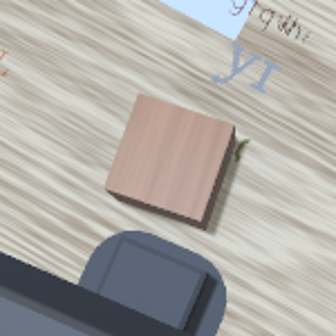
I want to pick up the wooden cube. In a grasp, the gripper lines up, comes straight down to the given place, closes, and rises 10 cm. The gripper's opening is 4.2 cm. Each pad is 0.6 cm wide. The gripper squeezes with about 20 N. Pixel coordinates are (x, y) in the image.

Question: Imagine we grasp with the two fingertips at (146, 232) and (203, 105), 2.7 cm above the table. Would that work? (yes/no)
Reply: yes
